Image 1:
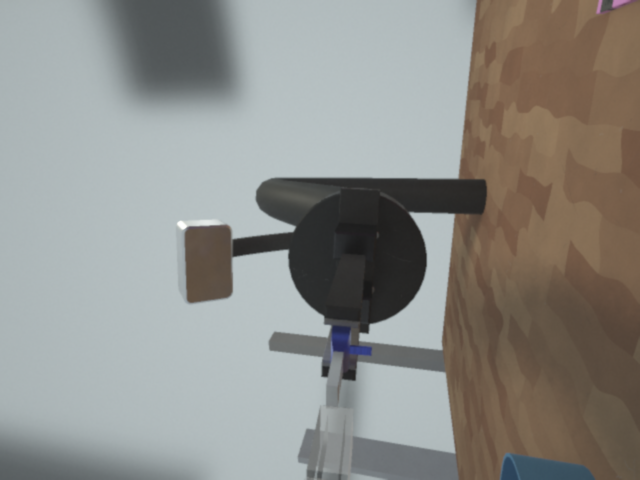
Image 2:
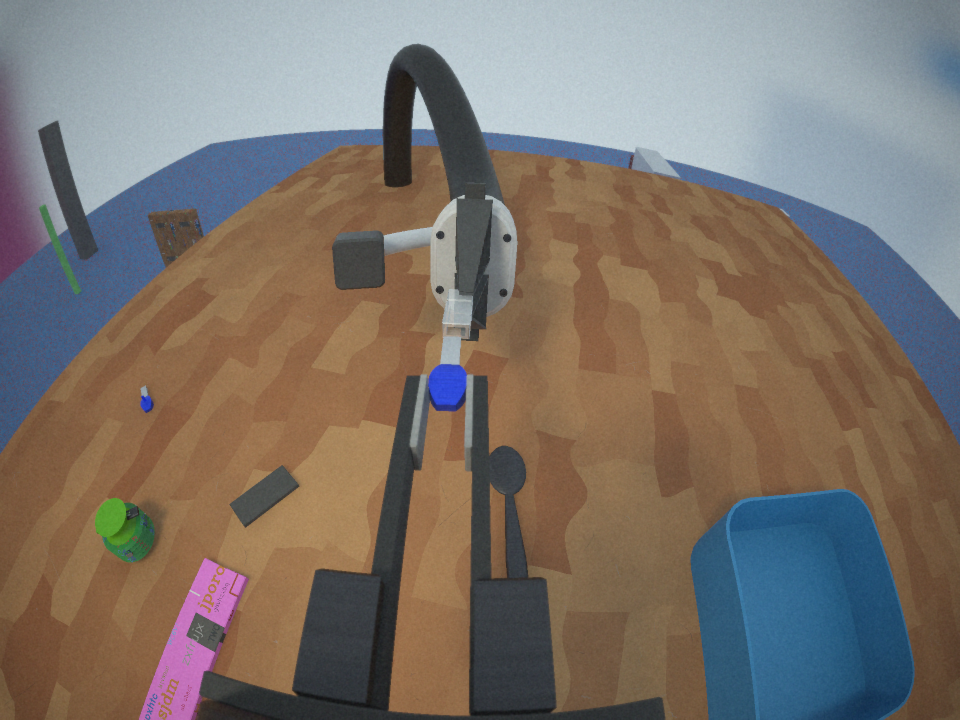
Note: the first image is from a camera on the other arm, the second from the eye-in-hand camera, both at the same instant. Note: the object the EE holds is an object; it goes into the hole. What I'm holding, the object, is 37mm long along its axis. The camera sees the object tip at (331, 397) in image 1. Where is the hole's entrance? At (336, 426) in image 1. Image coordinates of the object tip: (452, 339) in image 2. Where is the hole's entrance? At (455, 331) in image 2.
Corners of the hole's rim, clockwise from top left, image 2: (446, 326), (465, 327), (465, 335), (446, 334)
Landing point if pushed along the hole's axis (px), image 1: (327, 423)
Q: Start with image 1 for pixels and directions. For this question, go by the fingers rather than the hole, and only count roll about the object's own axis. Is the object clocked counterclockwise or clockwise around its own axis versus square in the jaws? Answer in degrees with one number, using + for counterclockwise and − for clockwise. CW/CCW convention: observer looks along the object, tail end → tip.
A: -2
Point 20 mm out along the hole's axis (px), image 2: (451, 361)
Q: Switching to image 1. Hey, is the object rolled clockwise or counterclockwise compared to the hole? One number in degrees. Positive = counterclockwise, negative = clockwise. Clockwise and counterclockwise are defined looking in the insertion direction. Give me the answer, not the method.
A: 1
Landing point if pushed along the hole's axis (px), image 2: (454, 326)
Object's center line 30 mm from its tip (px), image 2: (447, 392)
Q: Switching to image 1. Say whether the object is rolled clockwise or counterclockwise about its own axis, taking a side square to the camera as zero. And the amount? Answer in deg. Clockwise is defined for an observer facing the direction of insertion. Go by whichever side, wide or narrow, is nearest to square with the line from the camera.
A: Clockwise, 8 degrees
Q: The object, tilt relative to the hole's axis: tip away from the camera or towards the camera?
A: Towards
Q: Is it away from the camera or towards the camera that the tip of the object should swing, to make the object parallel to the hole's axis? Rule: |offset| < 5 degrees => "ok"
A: ok
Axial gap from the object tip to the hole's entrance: 9 mm
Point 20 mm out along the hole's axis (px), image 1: (343, 375)
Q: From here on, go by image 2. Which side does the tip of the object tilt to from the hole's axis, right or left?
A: Left
